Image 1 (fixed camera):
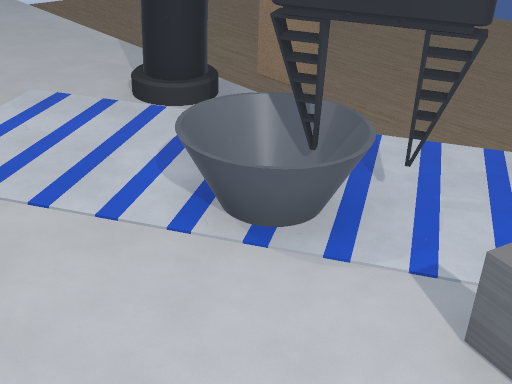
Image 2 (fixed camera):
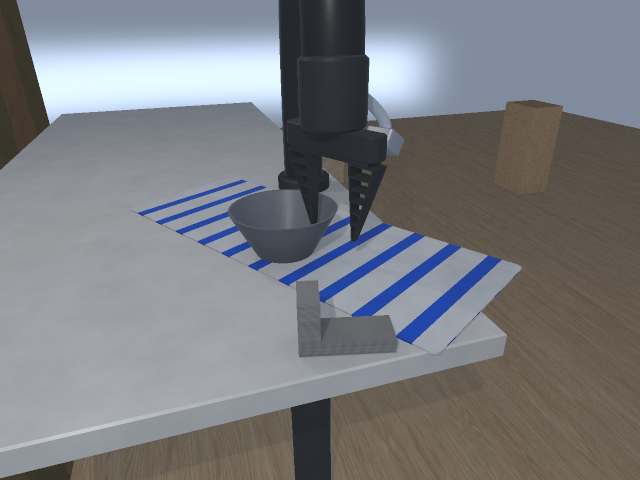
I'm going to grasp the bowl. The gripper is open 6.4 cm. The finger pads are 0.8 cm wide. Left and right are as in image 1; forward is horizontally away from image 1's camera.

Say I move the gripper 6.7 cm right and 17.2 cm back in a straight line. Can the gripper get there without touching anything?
No.
